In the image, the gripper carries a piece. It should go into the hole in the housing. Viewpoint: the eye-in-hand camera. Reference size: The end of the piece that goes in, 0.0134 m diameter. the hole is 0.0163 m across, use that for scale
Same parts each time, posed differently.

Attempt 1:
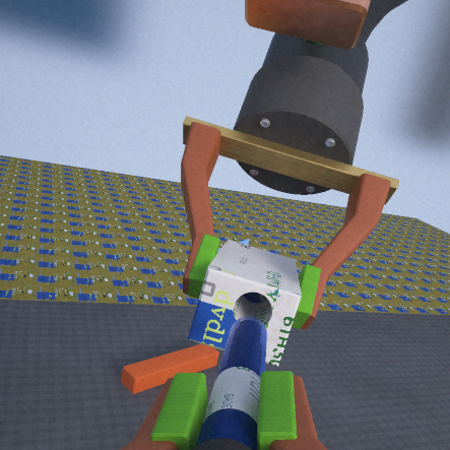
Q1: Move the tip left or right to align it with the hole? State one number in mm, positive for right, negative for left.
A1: 0.0
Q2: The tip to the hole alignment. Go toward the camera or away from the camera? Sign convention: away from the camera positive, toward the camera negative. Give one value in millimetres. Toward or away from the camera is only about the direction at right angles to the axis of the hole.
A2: 0.0
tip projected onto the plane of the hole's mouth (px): (252,311)
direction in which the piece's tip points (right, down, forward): [0.06, -0.19, 0.98]

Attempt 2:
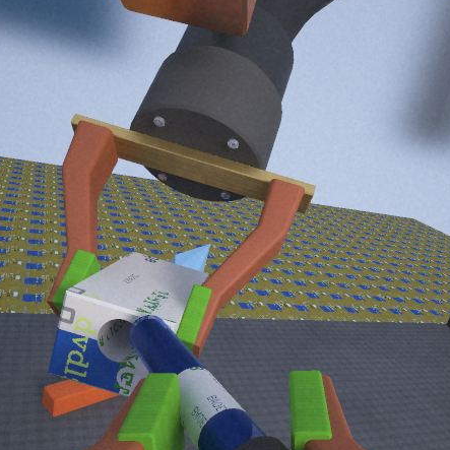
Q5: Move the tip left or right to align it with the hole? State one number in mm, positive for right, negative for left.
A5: -11.1
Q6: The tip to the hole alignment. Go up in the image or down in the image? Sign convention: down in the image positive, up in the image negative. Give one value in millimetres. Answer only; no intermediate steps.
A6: 4.5
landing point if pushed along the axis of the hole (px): (149,329)
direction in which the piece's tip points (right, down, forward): [-0.46, -0.22, 0.86]

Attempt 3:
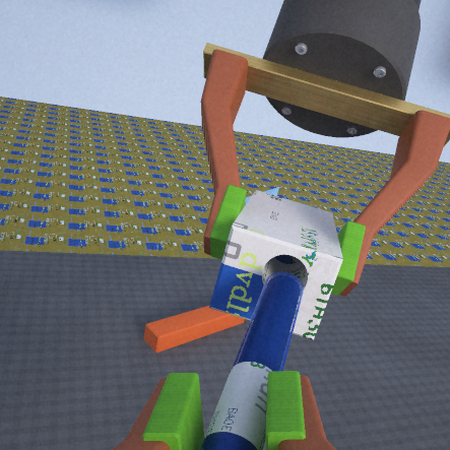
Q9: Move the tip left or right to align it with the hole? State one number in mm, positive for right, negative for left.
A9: -0.4
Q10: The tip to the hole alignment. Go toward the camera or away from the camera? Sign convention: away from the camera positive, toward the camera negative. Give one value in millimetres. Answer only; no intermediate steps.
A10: -1.1
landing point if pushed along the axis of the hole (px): (285,279)
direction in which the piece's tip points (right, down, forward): [0.24, -0.51, 0.82]

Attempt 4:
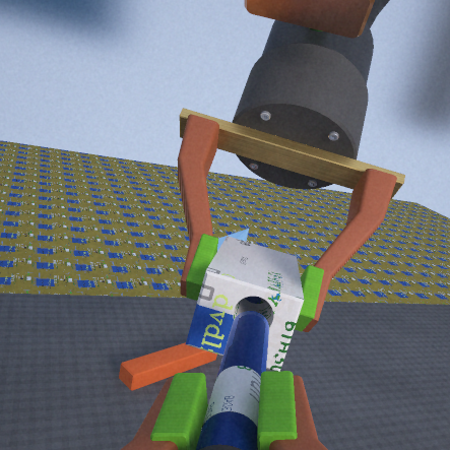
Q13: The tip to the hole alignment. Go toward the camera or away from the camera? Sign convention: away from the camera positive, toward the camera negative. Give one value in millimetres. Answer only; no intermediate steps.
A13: 2.4
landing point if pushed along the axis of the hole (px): (253,309)
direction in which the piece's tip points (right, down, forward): [0.07, -0.23, 0.97]

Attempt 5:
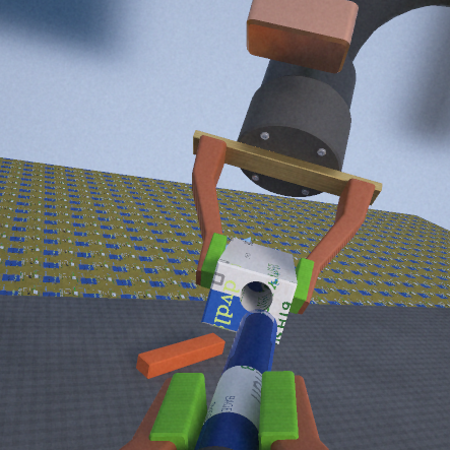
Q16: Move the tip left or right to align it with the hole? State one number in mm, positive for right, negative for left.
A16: -2.8
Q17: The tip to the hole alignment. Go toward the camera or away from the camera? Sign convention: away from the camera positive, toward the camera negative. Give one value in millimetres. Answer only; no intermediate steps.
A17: 7.6
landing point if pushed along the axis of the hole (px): (264,283)
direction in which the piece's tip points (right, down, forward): [0.11, -0.24, 0.96]

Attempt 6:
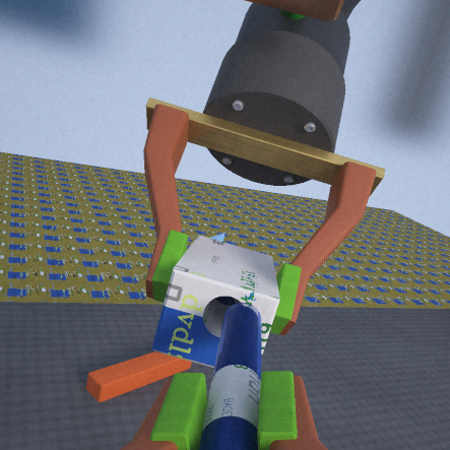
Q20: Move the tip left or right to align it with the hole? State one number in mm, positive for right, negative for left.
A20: -6.3
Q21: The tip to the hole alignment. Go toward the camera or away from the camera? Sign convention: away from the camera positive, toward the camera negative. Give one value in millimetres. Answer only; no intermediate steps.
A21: 2.0
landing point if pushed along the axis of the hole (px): (243,314)
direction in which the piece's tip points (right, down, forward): [0.02, -0.29, 0.96]

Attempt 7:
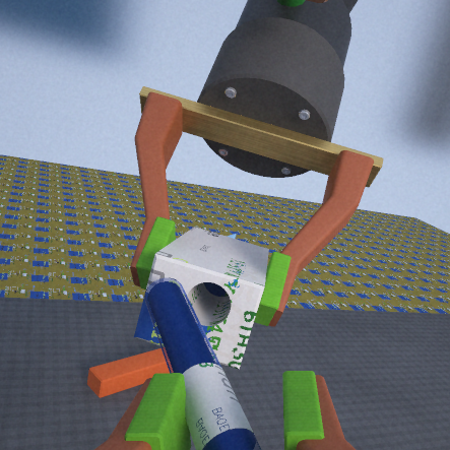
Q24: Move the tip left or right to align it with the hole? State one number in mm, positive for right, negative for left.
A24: 13.8
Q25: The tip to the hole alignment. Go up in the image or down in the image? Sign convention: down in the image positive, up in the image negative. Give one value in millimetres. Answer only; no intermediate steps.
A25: 6.2
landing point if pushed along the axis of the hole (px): (169,287)
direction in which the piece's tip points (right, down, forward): [-0.37, -0.48, 0.80]
